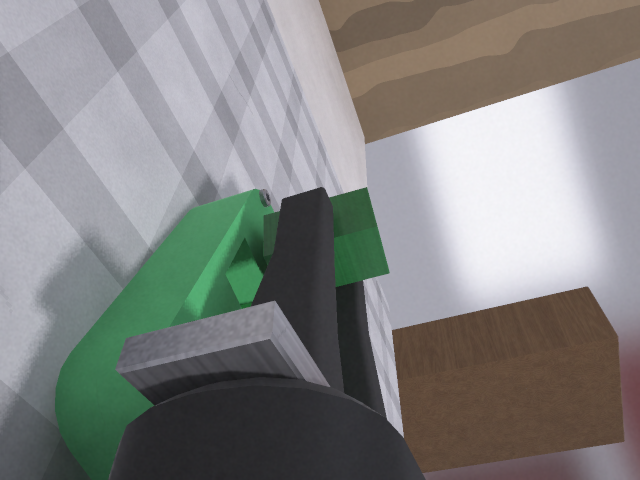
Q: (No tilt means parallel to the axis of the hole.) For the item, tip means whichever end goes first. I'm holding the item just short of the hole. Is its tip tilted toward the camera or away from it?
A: Toward the camera.
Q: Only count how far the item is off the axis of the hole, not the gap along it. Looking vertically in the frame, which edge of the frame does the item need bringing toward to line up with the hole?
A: The bottom edge
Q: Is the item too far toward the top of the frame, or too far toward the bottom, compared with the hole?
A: Too far toward the top
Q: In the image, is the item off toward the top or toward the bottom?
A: Top
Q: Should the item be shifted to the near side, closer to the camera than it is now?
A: Yes
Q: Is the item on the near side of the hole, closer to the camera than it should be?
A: No
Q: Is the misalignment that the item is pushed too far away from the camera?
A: Yes
